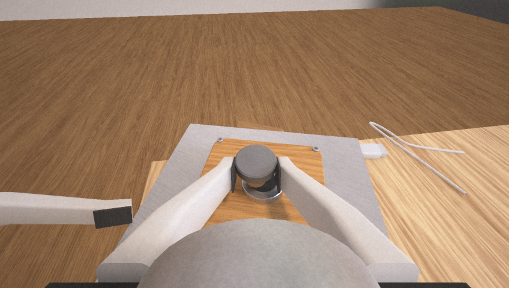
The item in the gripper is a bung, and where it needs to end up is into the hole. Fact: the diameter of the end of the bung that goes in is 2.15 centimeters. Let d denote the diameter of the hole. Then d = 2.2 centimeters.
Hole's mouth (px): [263, 180]
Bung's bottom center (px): [255, 178]
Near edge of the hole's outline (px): [263, 192]
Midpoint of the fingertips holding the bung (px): [255, 167]
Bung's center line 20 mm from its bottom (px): [255, 162]
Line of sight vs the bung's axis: 33°
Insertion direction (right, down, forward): [0.00, 0.74, 0.67]
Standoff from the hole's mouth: 3 mm
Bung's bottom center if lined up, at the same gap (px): [263, 178]
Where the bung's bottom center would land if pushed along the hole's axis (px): [255, 180]
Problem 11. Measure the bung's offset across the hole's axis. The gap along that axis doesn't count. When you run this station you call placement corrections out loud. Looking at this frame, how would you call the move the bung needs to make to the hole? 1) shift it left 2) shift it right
2
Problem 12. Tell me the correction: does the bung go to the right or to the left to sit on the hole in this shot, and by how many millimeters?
To the right, 6 millimeters
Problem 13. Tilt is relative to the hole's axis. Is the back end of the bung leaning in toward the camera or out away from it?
toward
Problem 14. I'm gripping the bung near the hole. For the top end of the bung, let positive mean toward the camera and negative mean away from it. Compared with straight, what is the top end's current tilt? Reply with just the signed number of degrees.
6
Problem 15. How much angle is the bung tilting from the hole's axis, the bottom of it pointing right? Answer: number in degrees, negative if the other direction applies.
0
